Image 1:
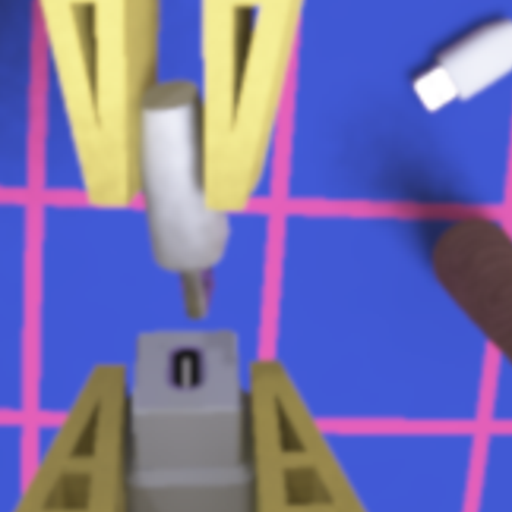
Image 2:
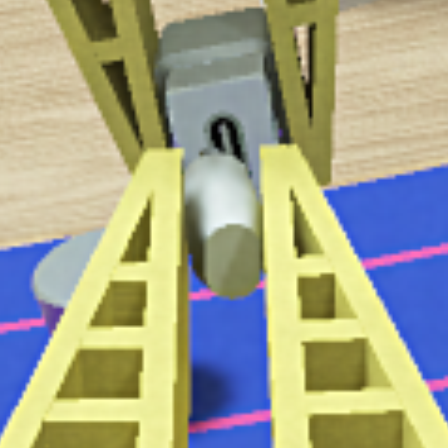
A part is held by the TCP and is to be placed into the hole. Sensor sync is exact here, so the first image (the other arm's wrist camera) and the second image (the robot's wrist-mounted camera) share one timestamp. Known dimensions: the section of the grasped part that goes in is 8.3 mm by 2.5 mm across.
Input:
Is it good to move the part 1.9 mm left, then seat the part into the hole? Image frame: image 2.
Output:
Not yet. That move goes the wrong way. Tilt the part's rear end 5 degrees left and 4 degrees away from the camera, pivoting on its tip. Turn it 9 degrees counterclockwise, as seen from its rear end. Move the part 1.9 mm right. Then guide it straight in.
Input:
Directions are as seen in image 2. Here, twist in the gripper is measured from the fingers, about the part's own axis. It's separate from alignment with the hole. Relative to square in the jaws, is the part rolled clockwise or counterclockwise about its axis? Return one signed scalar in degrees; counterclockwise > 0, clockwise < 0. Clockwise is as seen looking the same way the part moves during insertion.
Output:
0
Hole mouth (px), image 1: (186,367)
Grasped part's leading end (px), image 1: (200,301)
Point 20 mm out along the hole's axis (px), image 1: (180,211)
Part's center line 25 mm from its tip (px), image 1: (169,98)
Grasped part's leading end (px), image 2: (211,180)
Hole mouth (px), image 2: (228,152)
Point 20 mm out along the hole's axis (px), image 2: (228,221)
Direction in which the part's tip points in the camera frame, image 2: [-0.11, -0.13, 0.99]
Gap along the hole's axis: 9.1 mm
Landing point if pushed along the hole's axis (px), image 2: (211,151)
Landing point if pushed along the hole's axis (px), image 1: (202,370)
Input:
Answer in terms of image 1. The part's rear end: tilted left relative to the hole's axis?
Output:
Yes
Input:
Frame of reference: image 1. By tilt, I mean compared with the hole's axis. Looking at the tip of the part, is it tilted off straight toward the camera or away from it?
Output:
Away
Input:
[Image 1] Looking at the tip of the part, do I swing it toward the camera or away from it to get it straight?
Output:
Toward
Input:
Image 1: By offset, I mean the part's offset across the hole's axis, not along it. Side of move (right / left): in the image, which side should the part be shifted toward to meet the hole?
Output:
Left
